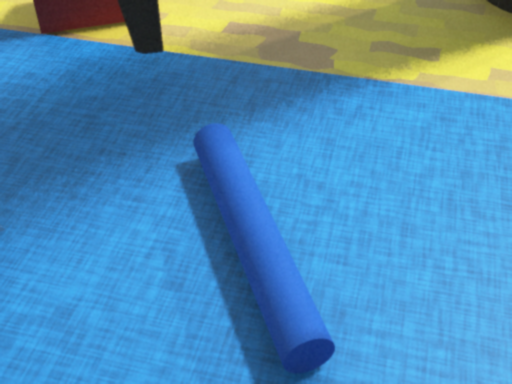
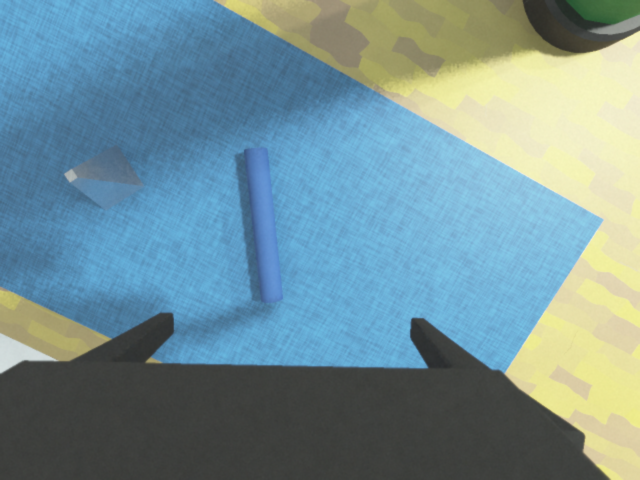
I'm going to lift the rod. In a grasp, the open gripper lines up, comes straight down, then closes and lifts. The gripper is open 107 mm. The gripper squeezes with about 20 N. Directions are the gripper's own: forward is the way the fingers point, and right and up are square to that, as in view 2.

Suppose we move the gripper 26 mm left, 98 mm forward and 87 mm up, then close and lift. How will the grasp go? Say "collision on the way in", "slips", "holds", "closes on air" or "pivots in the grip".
holds
